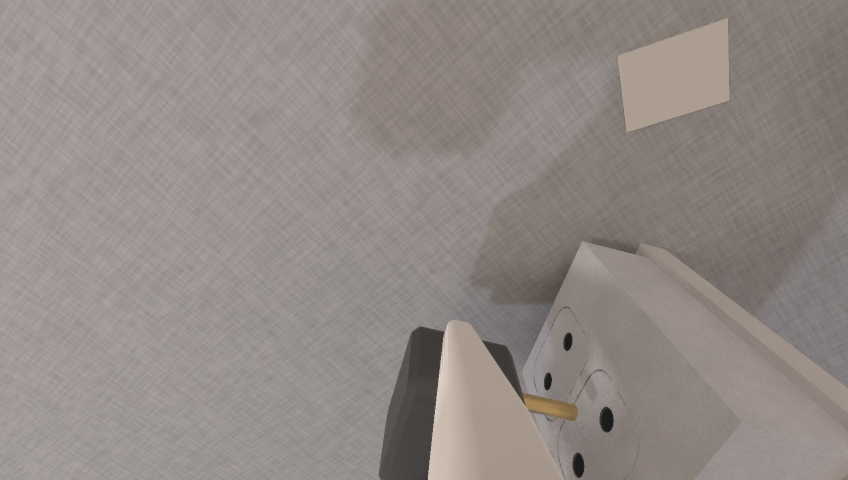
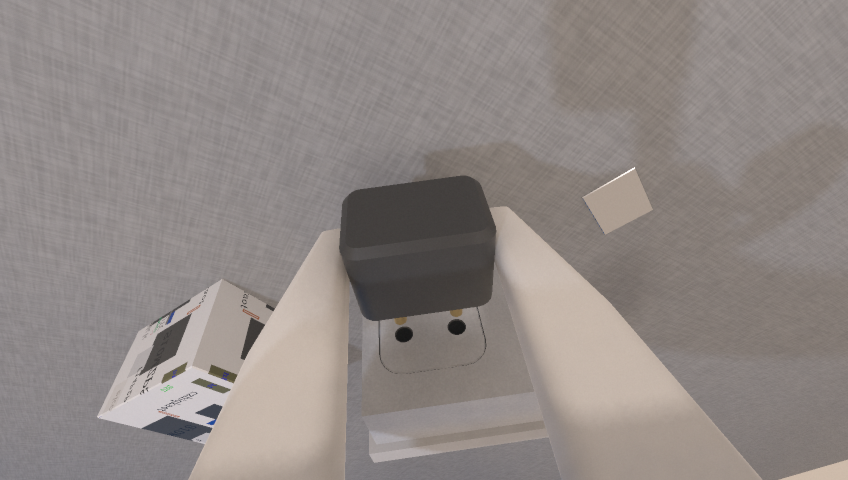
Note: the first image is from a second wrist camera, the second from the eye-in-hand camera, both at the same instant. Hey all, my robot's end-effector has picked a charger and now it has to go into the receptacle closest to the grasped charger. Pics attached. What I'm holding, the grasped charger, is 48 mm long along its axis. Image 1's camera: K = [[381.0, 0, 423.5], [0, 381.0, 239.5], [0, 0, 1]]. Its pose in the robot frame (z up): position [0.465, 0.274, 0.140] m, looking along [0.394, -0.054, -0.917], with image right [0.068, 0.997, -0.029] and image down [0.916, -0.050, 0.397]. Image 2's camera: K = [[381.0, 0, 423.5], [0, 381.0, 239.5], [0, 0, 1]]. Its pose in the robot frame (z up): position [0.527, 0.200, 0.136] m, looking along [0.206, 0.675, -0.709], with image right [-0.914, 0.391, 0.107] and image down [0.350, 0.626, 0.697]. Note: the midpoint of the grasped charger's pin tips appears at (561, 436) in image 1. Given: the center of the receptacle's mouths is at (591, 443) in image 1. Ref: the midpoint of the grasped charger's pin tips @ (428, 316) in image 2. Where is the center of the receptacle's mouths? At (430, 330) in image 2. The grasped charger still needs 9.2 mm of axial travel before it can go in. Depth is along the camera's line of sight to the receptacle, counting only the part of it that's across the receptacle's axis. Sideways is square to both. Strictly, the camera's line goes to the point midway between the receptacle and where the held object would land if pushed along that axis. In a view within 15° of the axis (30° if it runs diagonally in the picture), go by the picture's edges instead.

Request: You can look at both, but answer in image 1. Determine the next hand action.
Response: It's lined up and straight, so guide it straight in.
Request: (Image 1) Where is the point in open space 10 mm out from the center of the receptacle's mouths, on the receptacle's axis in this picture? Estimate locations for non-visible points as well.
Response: (558, 435)
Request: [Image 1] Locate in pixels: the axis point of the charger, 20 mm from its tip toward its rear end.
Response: (493, 422)
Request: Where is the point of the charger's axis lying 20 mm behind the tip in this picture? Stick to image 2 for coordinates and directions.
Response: (423, 279)
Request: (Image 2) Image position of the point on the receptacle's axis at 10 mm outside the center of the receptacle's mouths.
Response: (428, 314)
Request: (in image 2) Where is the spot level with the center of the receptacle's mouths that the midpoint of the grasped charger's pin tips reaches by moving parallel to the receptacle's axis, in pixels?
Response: (430, 330)
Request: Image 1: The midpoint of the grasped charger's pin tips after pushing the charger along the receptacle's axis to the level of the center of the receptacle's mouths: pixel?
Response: (592, 443)
